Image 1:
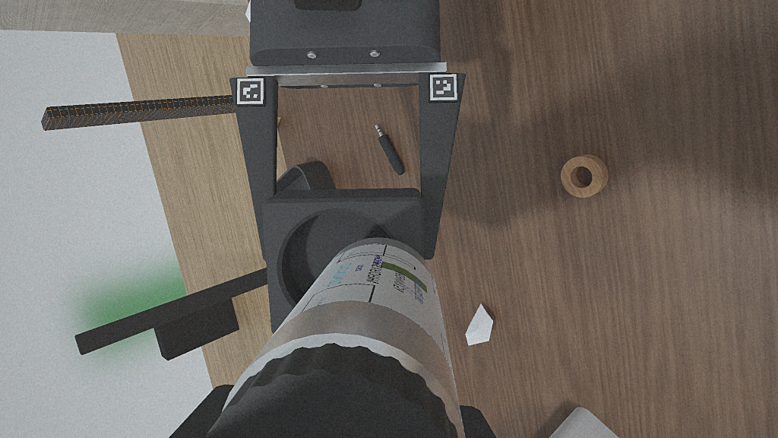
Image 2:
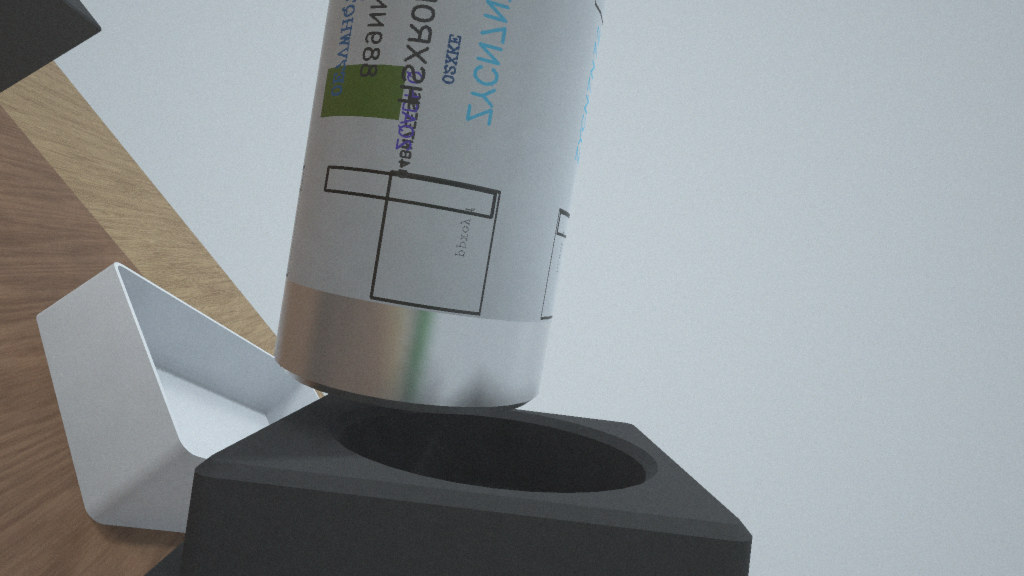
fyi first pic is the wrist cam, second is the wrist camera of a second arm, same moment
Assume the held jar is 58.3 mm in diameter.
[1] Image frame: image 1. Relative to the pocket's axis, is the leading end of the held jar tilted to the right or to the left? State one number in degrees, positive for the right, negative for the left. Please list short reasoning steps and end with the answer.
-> Leading end at (379, 293)
50 mm back along its center line: (369, 332)
If it were straight, that would be at (375, 342)
The difference has a component of 7.5 px to the left
At about 2.54 px/mm, that's 7.5 / 2.54 = 3.0 mm
Its rear end leans asin(3.0 / 50) = 3° that way, so its leading end points to the right
=> 3
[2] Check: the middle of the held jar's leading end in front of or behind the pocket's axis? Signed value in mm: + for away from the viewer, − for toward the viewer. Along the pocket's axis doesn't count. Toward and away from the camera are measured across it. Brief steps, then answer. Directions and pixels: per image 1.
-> Image 1: leading end at (379, 293), pocket at (340, 270)
Image 2: leading end at (410, 376), pocket at (494, 437)
Let g be the gap along the axis, d the offset away from image 1's camera, and s the offset to the right in image 1
s ≈ 21.9 mm
In image 1 it looks 4.5 mm out along the axis: 0.35 g + 0.93 d - 0.13 s = 4.5
In image 2 it looks 10.8 mm out along the axis: 0.98 g + 0.22 d + 0.05 s = 10.8
Solving: g = 8.9 mm, d = 4.6 mm
=> 4.6
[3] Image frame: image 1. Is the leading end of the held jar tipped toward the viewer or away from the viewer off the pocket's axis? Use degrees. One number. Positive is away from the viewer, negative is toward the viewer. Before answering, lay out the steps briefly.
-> Leading end at (379, 293)
50 mm back along its center line: (369, 332)
If it were straight, that would be at (375, 342)
The difference has a component of 7.9 px toward the viewer
At about 2.35 px/mm, that's 7.9 / 2.35 = 3.4 mm
Its rear end leans asin(3.4 / 50) = 4° that way, so its leading end points away from the viewer
=> 4
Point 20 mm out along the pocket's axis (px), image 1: (335, 284)
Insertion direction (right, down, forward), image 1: [0.01, -0.20, 0.98]
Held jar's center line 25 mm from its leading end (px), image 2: (428, 267)
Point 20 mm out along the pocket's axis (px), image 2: (506, 342)
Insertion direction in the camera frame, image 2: [-0.12, 0.99, -0.04]
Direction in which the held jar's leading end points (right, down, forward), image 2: [-0.17, 0.99, 0.03]
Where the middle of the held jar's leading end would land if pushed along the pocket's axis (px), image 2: (405, 416)
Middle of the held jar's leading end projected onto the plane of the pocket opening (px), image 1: (379, 286)
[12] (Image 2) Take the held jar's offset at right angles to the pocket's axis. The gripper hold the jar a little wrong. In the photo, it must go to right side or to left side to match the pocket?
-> Right side
